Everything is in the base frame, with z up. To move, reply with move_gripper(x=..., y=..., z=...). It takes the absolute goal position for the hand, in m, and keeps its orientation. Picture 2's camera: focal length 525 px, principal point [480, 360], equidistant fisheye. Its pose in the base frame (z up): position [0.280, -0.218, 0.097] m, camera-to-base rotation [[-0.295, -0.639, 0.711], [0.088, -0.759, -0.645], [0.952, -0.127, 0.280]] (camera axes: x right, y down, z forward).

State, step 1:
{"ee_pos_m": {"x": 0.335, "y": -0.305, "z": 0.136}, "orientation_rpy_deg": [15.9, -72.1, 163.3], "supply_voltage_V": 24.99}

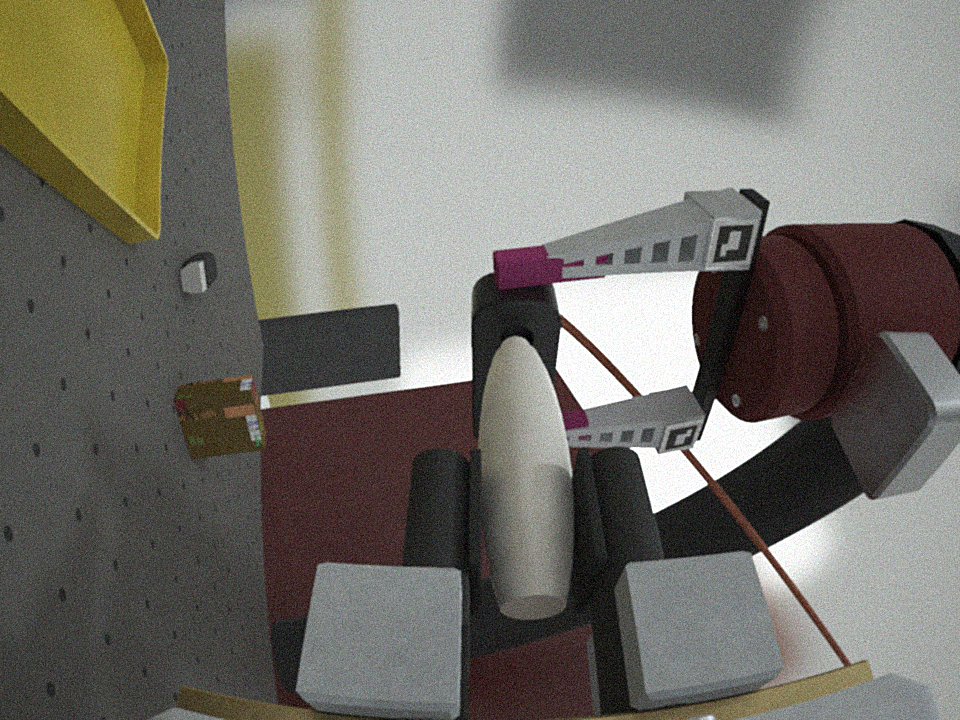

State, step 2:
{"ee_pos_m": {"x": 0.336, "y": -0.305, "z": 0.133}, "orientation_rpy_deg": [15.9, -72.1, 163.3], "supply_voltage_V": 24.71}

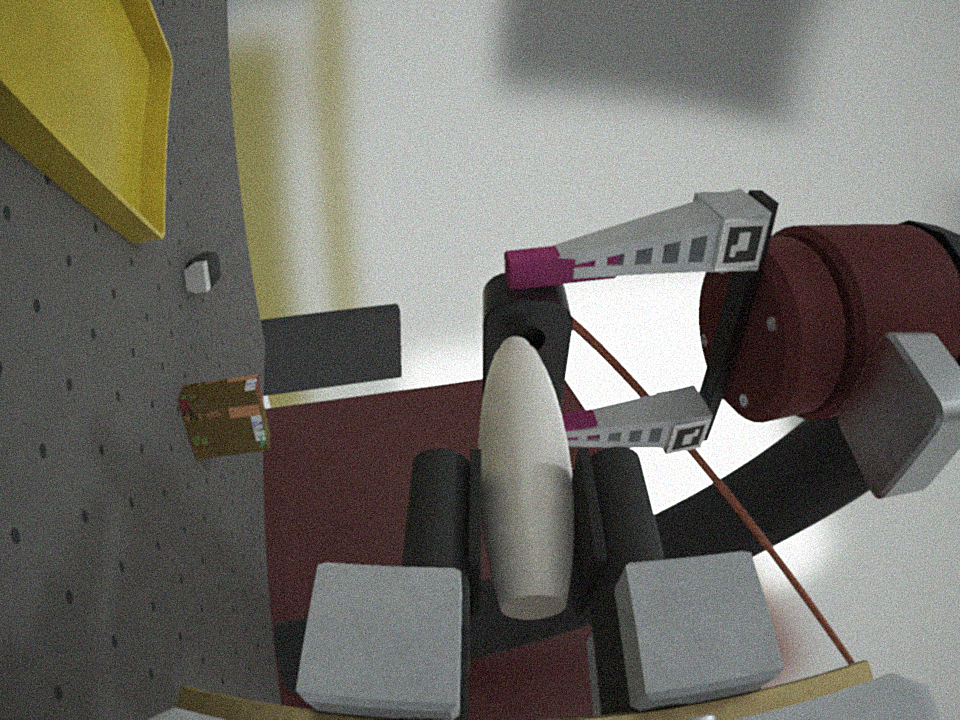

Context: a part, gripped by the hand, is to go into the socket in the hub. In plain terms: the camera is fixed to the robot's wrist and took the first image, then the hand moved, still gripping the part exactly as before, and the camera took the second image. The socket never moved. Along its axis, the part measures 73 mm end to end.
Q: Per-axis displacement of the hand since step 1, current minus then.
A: {"x": 0.001, "y": 0.000, "z": -0.003}
